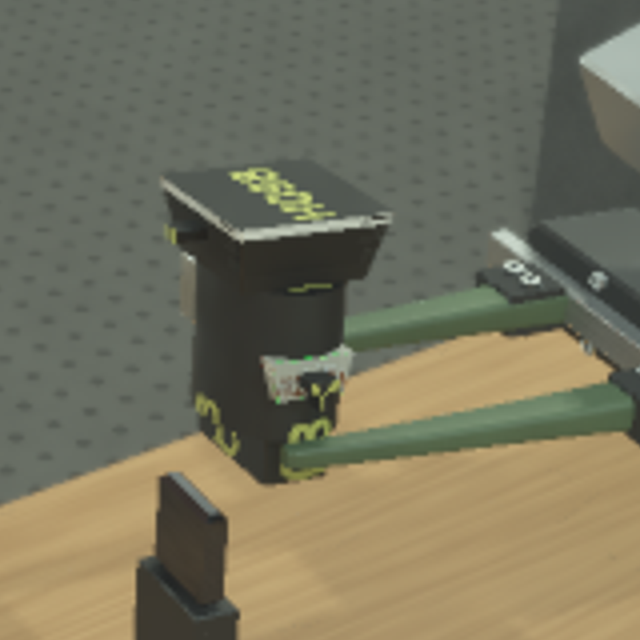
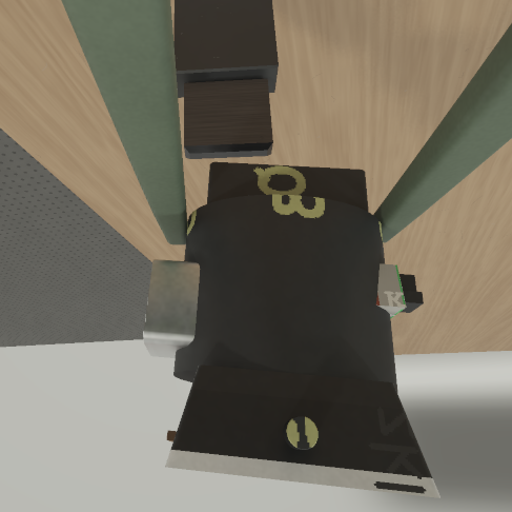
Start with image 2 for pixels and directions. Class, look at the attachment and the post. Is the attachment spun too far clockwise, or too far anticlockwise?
clockwise

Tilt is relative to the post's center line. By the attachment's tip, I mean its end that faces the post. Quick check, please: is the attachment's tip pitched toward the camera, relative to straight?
No

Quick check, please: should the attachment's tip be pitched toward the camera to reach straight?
Yes

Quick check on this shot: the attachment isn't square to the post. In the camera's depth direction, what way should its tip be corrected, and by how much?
Toward the camera, 2°

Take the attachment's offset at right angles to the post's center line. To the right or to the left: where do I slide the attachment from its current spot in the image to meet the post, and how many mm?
To the left, 13.3 mm

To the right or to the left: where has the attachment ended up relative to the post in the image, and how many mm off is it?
To the right, 13.3 mm

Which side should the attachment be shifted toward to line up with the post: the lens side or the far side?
the far side

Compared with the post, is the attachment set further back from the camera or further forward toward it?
Further forward

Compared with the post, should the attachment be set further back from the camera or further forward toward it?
Further back

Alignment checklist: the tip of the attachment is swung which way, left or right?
right
